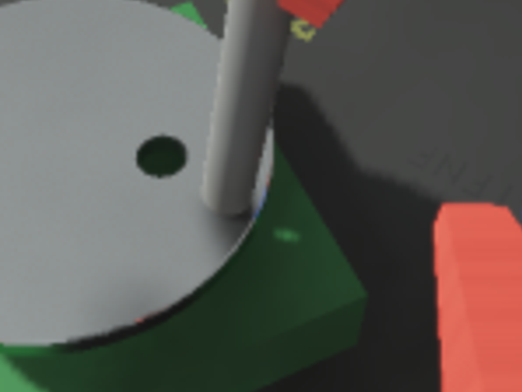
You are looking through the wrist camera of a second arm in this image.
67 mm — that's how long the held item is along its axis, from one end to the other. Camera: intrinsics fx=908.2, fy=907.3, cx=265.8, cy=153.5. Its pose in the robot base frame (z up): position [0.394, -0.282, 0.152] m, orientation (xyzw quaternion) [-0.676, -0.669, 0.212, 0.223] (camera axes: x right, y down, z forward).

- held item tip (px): (227, 193)
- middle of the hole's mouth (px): (161, 156)
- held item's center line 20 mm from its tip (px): (239, 126)
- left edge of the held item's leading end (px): (201, 194)
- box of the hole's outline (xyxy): [135, 135, 187, 177]
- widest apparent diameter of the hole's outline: 52 px
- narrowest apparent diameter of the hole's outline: 42 px
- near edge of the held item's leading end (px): (229, 215)
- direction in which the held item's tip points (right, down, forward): [-0.14, 0.58, 0.80]
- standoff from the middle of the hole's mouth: 0.7 mm
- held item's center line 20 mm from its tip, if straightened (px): (224, 126)
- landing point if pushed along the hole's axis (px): (227, 195)

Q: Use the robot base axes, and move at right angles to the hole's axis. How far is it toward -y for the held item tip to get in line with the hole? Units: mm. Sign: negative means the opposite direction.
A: 12.4

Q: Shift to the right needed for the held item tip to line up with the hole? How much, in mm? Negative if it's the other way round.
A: -11.4

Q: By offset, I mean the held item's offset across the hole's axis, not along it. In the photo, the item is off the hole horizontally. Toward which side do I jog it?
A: The left side

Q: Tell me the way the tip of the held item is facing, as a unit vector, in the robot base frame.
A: [0.00, -0.12, -0.99]

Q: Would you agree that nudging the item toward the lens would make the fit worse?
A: Yes

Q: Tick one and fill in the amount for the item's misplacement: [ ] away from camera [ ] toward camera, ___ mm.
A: Toward camera, 10.2 mm

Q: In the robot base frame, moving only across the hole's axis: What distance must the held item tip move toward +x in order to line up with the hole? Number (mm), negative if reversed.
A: -8.9

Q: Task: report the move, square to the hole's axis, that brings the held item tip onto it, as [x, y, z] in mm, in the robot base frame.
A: [-8.9, -12.4, 0.0]

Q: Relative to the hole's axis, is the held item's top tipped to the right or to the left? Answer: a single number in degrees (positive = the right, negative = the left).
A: 7

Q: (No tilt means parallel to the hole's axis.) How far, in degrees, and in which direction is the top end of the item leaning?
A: 7° to the right
